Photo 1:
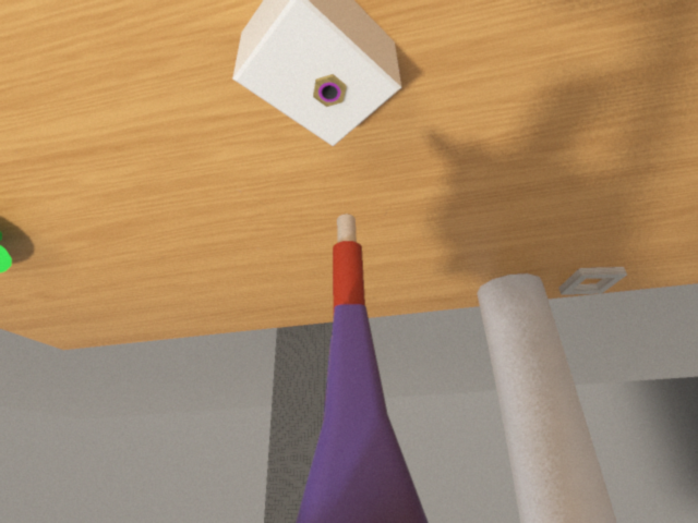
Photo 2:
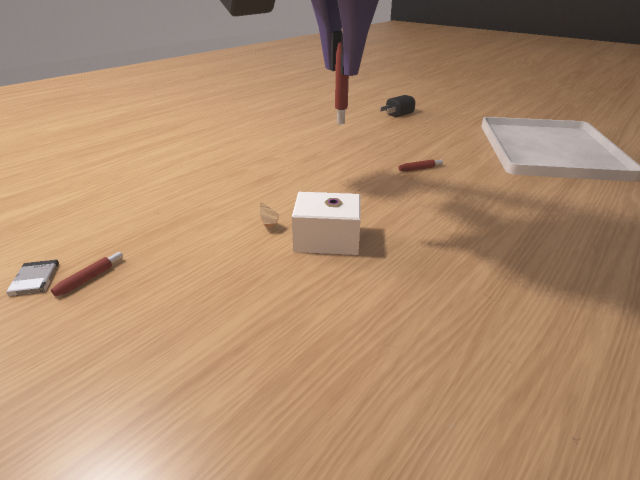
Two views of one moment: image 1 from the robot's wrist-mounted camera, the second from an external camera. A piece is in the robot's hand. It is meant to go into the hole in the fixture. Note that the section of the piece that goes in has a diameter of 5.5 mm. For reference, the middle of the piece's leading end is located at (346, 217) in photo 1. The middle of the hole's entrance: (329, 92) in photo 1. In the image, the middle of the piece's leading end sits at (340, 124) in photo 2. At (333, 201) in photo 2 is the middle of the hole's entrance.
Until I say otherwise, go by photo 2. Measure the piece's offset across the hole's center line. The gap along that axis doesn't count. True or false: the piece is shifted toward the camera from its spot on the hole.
False
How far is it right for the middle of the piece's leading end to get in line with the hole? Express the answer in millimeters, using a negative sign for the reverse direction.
-3.8
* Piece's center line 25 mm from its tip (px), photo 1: (348, 293)
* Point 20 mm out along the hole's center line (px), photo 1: (329, 129)
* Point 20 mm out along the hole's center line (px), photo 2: (334, 177)
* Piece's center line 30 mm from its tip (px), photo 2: (342, 77)
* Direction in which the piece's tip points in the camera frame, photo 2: [-0.01, 0.84, 0.55]
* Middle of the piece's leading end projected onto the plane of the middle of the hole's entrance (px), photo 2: (338, 200)
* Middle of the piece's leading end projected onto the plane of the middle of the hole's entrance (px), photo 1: (342, 93)
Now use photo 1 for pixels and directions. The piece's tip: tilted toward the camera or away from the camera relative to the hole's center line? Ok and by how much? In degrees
0 degrees
